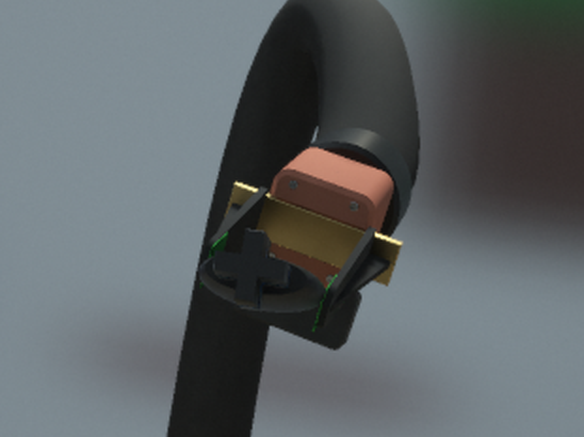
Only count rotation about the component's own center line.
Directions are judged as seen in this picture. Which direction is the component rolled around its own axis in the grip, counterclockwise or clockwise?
Counterclockwise

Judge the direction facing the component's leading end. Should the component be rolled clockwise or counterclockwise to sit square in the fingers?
Clockwise

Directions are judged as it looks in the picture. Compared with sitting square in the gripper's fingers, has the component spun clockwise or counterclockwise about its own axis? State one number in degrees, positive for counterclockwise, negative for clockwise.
12.5

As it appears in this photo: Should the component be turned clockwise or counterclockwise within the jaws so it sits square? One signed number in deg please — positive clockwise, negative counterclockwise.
12.5
